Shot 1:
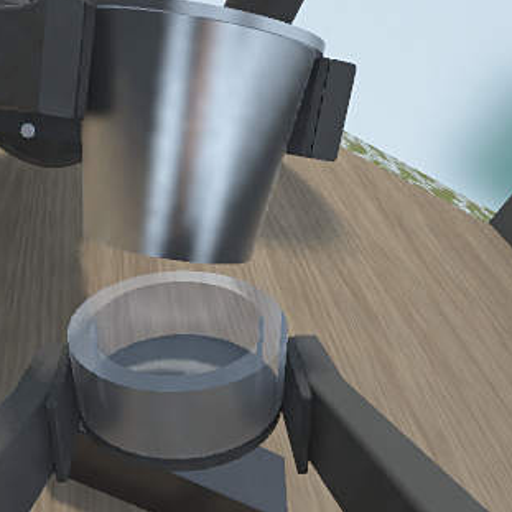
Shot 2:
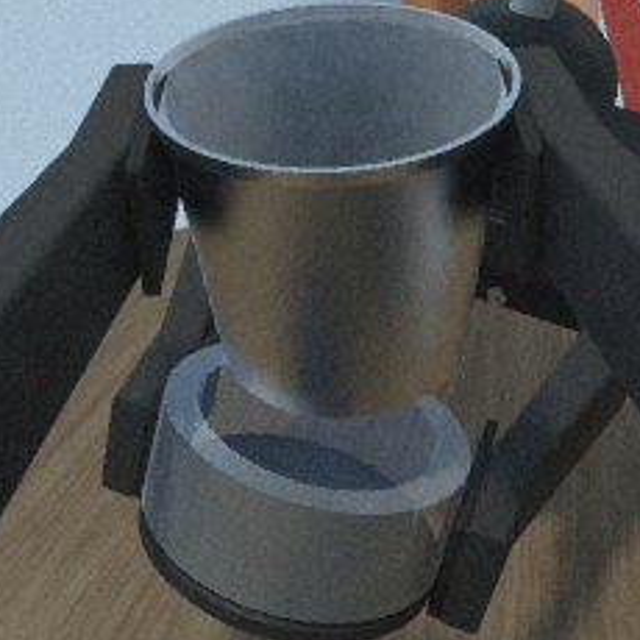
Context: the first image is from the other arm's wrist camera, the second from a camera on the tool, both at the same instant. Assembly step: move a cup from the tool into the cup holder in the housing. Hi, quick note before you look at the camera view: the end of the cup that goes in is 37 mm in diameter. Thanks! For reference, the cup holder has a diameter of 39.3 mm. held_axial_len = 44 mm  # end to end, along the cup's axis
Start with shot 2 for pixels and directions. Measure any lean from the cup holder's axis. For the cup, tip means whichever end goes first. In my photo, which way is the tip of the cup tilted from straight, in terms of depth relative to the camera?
Away from the camera
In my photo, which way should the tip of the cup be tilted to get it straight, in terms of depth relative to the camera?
Toward the camera
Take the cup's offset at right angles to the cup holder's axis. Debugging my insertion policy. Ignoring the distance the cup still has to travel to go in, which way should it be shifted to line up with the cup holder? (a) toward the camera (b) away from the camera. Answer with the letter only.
b
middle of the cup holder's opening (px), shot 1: [177, 323]
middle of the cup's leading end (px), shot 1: [167, 244]
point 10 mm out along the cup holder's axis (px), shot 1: [175, 285]
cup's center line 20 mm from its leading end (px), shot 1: [182, 149]
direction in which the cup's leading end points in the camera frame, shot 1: [-0.16, 0.93, 0.32]
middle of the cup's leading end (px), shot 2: [344, 331]
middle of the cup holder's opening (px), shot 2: [319, 415]
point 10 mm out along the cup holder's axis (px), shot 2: [333, 360]
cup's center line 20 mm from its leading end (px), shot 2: [339, 222]
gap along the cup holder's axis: 0.0176 m
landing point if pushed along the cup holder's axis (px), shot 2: [318, 432]
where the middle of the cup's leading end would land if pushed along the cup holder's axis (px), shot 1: [171, 312]
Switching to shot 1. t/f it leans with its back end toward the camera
false
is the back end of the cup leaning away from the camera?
yes
